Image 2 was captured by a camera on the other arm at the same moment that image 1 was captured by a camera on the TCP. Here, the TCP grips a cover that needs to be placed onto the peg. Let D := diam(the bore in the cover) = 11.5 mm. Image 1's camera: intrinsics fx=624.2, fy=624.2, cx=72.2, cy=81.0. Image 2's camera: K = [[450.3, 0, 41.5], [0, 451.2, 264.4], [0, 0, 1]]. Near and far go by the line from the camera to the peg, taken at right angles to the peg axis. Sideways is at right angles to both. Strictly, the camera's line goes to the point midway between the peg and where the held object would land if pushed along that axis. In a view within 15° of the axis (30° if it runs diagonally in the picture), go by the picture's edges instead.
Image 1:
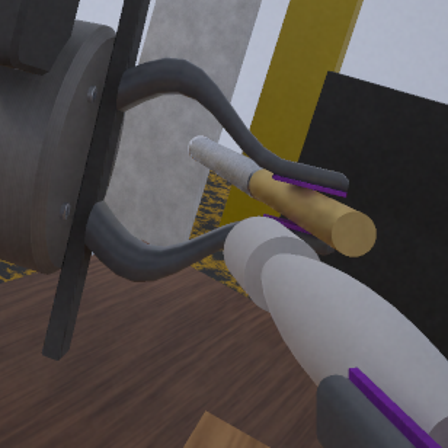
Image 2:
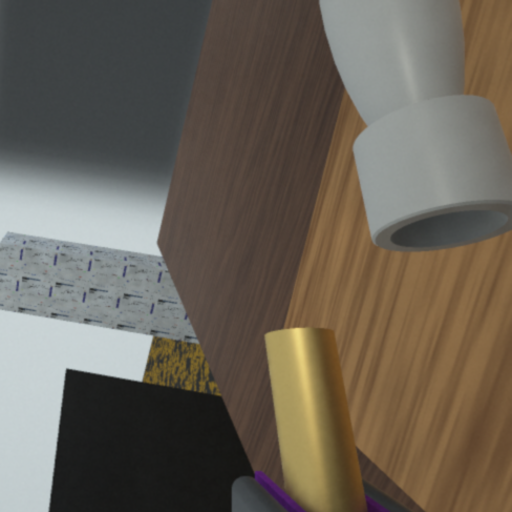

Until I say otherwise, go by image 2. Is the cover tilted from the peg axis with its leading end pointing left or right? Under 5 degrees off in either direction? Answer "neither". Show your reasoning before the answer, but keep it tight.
Leading end at (445, 230)
30 mm back along its center line: (396, 49)
If it were straight, that would be at (392, 47)
The difference has a component of 4.3 px right
At about 8.76 px/mm, that's 4.3 / 8.76 = 0.5 mm
Its tail end leans asin(0.5 / 30) = 1° that way, so its leading end points left
Answer: neither
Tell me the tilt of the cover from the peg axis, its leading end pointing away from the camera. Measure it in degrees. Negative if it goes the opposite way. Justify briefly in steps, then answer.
Leading end at (445, 230)
30 mm back along its center line: (396, 49)
If it were straight, that would be at (392, 47)
The difference has a component of 2.8 px away from the camera
At about 4.3 px/mm, that's 2.8 / 4.3 = 0.7 mm
Its tail end leans asin(0.7 / 30) = 1° that way, so its leading end points toward the camera
Answer: -1
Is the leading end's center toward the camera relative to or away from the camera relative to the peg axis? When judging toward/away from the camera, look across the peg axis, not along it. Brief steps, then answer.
Image 2: leading end at (445, 230), peg at (298, 333)
Image 1: leading end at (258, 250), peg at (353, 234)
Let g be the gap along the axis, d the offset away from image 2's camera, and s the offset to the right in image 2
s ≈ 20.2 mm
In image 2 it looks 12.0 mm out along the axis: 0.98 g - 0.18 d + 0.02 s = 12.0
In image 1 it looks -14.6 mm out along the axis: 0.49 g + 0.81 d - 0.31 s = -14.6
Solving: g = 8.9 mm, d = -15.7 mm
Answer: toward
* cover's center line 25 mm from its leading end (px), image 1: (304, 296)
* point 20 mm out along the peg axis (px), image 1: (401, 261)
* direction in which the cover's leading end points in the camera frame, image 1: [-0.03, -0.05, 1.00]
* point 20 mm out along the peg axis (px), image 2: (281, 228)
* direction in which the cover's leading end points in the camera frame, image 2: [-0.06, 0.94, -0.34]
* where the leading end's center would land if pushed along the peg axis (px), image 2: (465, 297)
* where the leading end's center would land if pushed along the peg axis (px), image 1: (245, 239)
